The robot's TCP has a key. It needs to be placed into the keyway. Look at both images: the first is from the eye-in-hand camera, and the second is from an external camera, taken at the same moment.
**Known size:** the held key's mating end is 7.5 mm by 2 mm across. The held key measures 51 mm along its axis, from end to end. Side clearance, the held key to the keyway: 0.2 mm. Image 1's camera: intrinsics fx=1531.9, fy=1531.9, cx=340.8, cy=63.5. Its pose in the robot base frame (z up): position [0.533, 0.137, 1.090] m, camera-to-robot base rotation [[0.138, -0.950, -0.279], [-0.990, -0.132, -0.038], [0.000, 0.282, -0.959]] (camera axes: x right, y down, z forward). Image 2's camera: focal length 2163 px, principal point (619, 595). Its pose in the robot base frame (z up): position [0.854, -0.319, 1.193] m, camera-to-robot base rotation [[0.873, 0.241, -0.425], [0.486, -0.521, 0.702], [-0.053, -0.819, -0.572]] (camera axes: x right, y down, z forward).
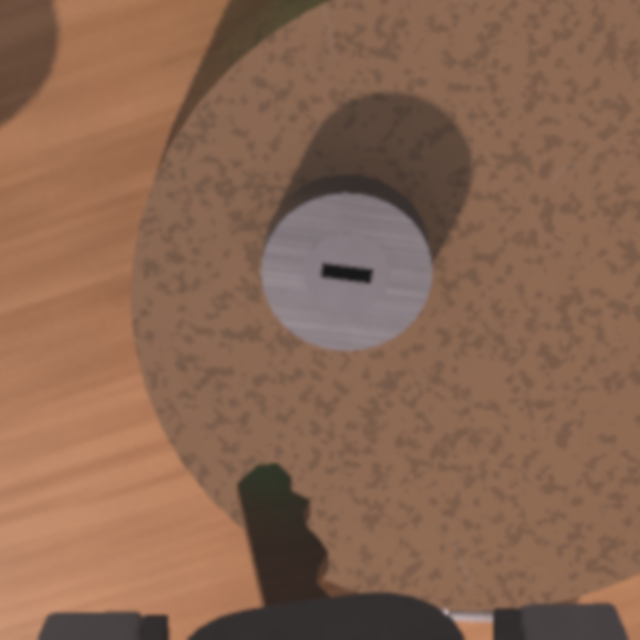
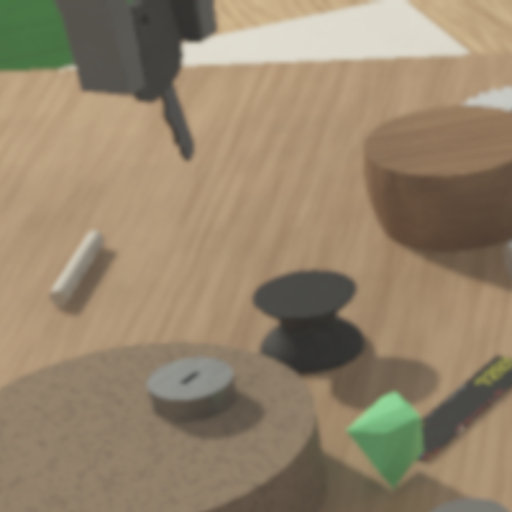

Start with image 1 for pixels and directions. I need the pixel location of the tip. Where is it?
(267, 471)
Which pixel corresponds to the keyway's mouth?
(346, 273)
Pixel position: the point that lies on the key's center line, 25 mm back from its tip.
(306, 620)
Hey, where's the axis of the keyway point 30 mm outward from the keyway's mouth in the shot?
(347, 364)
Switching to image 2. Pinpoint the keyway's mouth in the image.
(190, 378)
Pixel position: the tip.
(189, 158)
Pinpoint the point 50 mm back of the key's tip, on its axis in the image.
(135, 7)
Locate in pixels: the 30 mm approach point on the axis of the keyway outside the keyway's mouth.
(173, 291)
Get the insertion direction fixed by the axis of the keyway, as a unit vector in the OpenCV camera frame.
[0.05, 0.82, 0.57]
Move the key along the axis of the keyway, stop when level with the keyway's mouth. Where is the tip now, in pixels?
(226, 368)
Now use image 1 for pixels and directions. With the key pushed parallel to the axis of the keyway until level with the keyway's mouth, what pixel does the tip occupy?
(288, 226)
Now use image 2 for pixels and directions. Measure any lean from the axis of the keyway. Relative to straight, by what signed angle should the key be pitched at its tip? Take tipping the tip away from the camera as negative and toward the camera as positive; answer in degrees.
+7.9°
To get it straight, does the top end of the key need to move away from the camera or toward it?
Away
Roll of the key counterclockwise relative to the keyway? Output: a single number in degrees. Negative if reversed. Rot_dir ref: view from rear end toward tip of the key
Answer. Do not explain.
9.1
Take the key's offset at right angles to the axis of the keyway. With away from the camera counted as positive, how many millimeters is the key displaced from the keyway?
2.9 mm
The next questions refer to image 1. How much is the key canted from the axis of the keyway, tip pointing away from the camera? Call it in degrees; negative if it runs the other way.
-1.9
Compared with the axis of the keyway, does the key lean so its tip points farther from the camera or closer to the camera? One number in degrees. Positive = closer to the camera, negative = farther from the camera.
1.9
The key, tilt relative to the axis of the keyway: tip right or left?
left
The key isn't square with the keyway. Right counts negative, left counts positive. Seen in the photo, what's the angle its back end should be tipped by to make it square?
11.3°
